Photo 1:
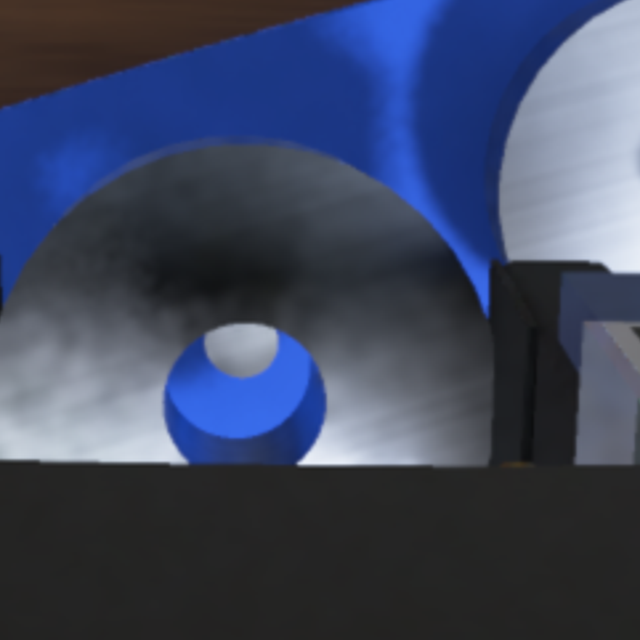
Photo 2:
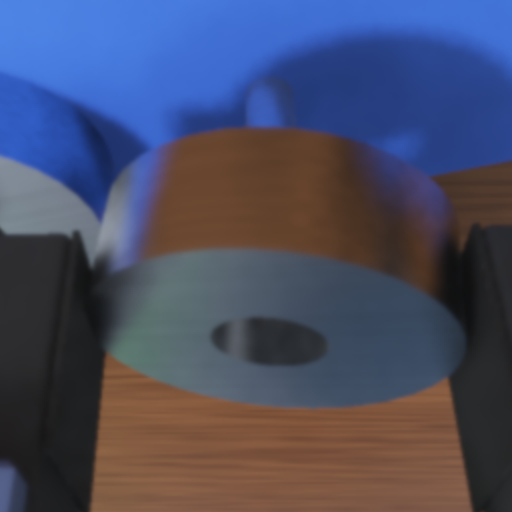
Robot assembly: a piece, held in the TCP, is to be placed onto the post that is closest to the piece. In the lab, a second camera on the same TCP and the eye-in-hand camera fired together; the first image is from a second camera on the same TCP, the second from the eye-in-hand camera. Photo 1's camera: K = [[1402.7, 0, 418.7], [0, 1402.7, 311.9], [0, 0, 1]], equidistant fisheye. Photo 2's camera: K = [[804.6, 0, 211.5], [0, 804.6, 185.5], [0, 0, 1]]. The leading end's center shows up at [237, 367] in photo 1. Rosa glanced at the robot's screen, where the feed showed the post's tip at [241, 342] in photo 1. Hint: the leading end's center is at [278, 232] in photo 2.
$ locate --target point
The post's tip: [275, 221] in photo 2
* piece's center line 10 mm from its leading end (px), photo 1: [241, 389]
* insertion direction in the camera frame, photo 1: [-0.06, -0.23, 0.97]
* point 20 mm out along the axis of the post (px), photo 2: [282, 355]
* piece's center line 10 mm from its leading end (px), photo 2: [273, 300]
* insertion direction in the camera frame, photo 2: [0.01, -0.79, 0.61]
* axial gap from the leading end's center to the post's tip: 3.0 mm
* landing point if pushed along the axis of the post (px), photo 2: [277, 214]
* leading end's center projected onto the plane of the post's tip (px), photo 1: [239, 359]

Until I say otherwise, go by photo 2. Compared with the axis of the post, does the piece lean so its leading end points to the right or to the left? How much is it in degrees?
right, 7 degrees

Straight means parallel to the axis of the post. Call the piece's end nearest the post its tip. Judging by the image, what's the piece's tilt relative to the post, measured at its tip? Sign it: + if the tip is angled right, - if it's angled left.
7°

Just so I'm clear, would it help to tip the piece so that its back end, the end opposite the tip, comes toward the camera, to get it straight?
Yes

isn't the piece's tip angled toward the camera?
yes

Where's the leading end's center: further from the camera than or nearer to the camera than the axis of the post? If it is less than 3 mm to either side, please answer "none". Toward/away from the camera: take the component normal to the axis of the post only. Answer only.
none

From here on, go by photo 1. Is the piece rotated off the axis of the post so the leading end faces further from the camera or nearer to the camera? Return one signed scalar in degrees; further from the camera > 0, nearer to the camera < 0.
5

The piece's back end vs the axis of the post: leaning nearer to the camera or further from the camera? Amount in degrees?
nearer, 5 degrees
